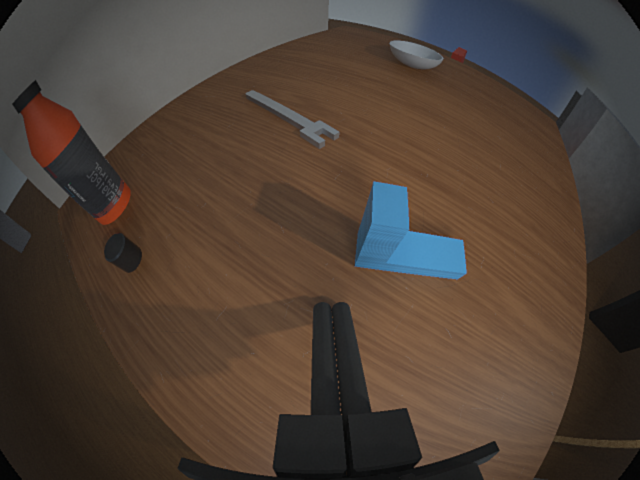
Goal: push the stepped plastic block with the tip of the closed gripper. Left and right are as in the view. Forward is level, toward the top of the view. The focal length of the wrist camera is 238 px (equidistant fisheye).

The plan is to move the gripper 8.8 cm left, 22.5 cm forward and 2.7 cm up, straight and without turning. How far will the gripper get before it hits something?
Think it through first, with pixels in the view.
Path of the gripper's tip: (331, 309) to (252, 99)
Height above the table: 0.5 cm to 3.2 cm
Nothing is in the way.
Answer: All the way

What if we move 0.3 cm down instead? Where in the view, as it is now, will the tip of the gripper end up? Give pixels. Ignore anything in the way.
(331, 310)

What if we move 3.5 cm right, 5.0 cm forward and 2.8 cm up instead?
(383, 226)
